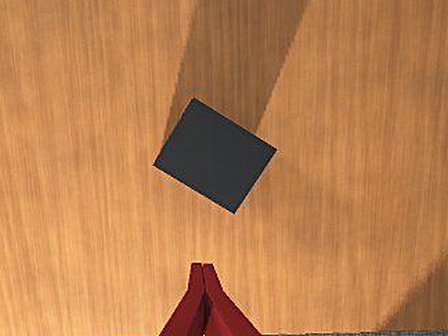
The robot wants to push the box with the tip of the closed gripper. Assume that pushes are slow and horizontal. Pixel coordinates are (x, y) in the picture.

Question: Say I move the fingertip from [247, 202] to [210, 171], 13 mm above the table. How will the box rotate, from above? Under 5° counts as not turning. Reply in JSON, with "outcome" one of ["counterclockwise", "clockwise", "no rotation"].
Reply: {"outcome": "clockwise"}
